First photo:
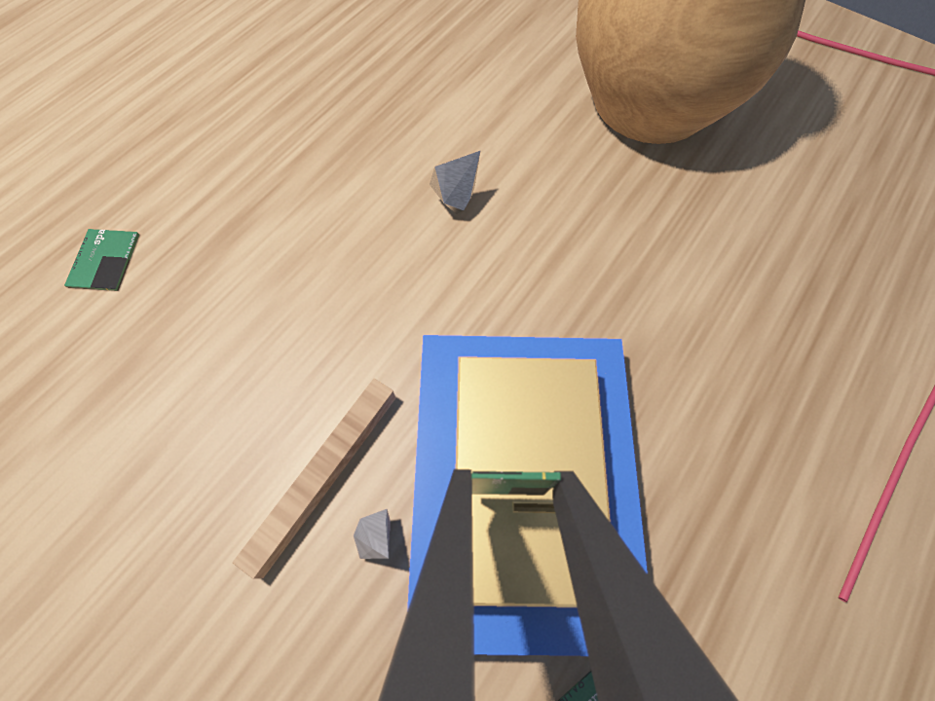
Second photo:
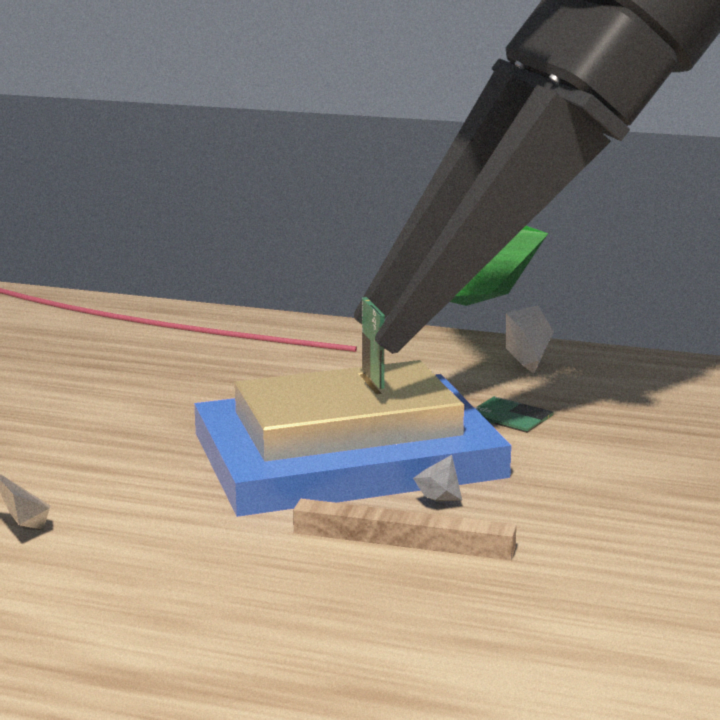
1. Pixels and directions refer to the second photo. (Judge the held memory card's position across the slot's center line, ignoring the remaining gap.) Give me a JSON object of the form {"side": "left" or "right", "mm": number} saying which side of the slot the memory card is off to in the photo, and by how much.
{"side": "right", "mm": 1.0}

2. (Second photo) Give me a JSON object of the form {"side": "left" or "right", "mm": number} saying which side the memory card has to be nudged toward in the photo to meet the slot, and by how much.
{"side": "left", "mm": 1.0}

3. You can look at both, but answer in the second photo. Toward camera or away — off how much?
15.7 mm toward the camera.

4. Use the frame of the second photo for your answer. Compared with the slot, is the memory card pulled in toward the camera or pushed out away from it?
Pulled in
